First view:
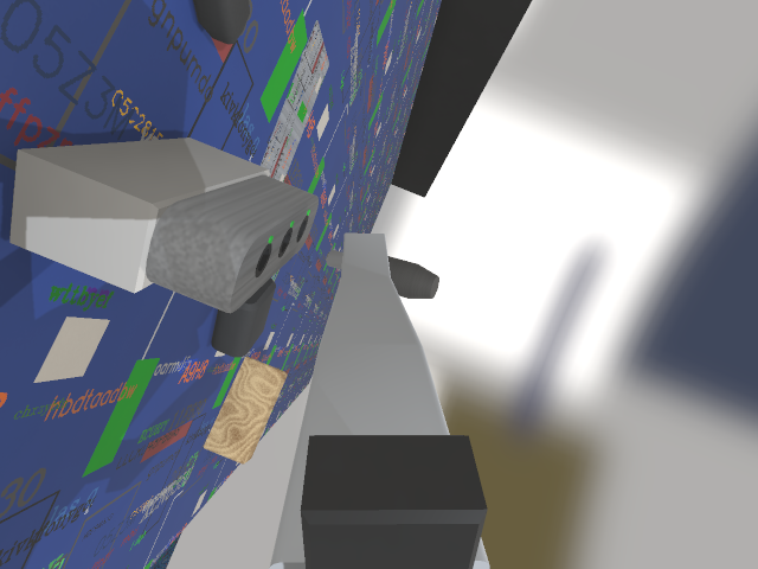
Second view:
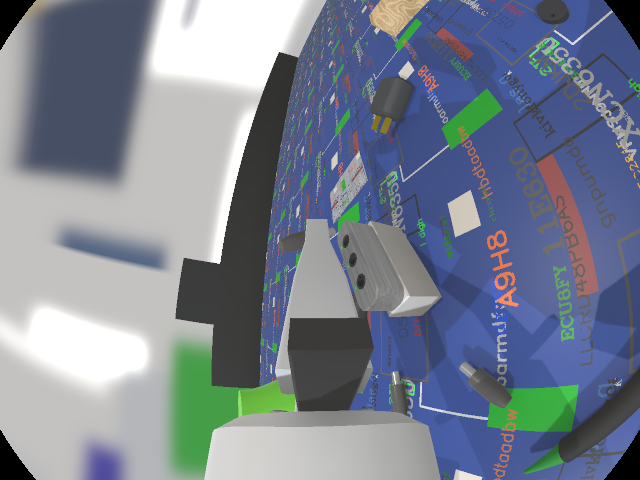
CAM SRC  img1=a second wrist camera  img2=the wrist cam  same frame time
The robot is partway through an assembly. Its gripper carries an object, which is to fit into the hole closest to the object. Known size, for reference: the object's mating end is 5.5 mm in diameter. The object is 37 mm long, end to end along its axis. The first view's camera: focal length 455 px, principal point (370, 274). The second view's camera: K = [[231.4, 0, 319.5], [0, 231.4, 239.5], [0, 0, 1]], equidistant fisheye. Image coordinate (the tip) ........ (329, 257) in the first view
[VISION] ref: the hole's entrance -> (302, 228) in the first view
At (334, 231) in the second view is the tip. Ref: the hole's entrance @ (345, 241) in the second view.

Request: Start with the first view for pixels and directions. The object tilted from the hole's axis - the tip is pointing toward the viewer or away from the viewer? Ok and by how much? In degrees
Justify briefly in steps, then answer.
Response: If it were straight, the object would be seen about 84° from end-on
It's seen about 61° from end-on
Its back end leans 84 - 61 = 23° toward the viewer, so its tip points away from the viewer
Answer: away, 23 deg
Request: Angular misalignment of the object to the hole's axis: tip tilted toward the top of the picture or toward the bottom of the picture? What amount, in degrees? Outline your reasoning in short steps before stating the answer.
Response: Tip at (329, 257)
30 mm back along its center line: (413, 281)
If it were straight, that would be at (414, 291)
The difference has a component of 9.6 px toward the top of the picture
At about 3.2 px/mm, that's 9.6 / 3.2 = 3.0 mm
Its back end leans asin(3.0 / 30) = 6° that way, so its tip points toward the bottom of the picture
Answer: down, 6 deg
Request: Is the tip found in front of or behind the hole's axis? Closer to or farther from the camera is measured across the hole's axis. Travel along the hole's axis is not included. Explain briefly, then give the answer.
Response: The first view: tip at (329, 257), hole at (302, 228)
The second view: tip at (334, 231), hole at (345, 241)
Let g be the gap along the axis, d the offset away from the first view's camera, and s the offset downward in the first view
s ≈ 5.3 mm
In the first view it looks 11.4 mm out along the axis: 0.98 g + 0.18 d = 11.4
In the second view it looks -5.0 mm across the axis (down is positive): -0.83 d - 0.56 s = -5.0
Solving: g = 11.2 mm, d = 2.4 mm
Answer: behind
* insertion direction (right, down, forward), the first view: [-0.93, -0.37, 0.01]
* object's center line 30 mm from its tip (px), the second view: (291, 242)
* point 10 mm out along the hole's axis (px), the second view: (332, 239)
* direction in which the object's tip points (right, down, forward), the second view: [0.86, -0.24, 0.45]
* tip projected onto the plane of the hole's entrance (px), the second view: (349, 234)
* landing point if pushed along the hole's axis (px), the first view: (297, 244)
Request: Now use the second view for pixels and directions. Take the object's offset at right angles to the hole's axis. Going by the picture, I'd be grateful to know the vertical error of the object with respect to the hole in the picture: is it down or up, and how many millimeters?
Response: Up, 5.0 mm
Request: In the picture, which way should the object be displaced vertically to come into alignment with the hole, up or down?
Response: Down
